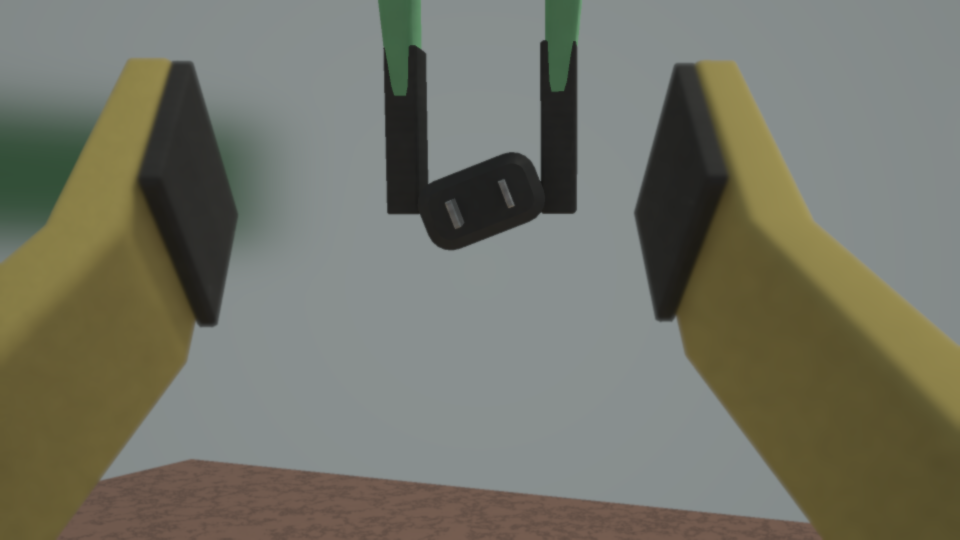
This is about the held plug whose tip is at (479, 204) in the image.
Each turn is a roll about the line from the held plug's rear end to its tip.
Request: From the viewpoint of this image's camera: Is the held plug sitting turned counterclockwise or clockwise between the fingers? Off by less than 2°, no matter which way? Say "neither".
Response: counterclockwise
